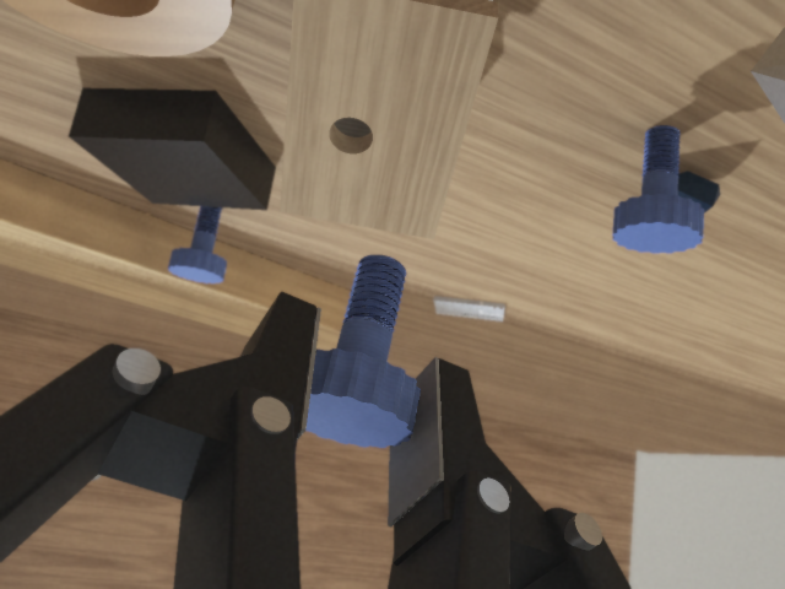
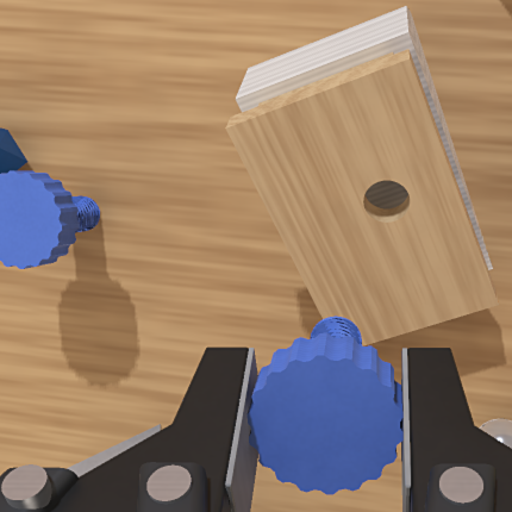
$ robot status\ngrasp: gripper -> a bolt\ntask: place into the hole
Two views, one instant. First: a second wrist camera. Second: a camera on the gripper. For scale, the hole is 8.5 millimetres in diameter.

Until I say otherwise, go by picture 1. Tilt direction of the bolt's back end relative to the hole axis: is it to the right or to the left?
left
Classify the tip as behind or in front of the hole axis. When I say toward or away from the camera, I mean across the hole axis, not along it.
in front
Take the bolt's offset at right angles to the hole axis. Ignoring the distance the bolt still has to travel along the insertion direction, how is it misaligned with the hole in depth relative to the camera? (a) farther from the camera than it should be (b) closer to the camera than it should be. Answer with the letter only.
b
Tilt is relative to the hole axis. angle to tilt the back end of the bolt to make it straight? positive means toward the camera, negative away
+12°
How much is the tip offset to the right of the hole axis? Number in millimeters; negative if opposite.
9
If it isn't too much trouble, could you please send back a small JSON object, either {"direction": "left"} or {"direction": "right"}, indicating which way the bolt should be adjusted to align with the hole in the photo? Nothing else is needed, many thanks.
{"direction": "left"}
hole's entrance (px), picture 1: (351, 136)
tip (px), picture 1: (382, 267)
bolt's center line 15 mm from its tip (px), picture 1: (362, 351)
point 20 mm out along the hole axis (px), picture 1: (337, 205)
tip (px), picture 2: (336, 339)
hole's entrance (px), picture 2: (386, 201)
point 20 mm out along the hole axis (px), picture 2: (387, 258)
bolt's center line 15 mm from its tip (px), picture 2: (330, 384)
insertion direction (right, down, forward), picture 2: [0.01, -0.56, 0.83]
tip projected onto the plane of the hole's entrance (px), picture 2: (345, 227)
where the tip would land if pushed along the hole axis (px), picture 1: (399, 135)
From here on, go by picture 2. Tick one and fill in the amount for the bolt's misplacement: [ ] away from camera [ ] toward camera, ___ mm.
Away from camera, 6 mm
